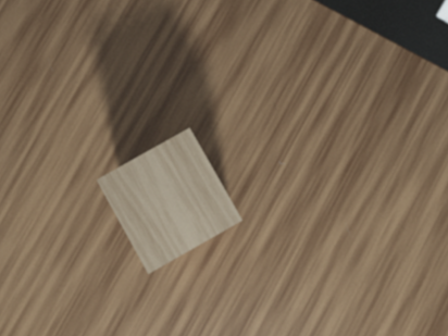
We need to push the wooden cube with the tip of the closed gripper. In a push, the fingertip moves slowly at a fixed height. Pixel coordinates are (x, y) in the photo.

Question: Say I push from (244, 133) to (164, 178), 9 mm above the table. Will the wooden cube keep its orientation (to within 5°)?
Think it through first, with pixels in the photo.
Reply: In the photo, it goes mostly left.
The center of mass is at (173, 201).
The push's line passes above the center of mass.
Pushing left, above the center of mass, turns it counterclockwise.
Answer: No.
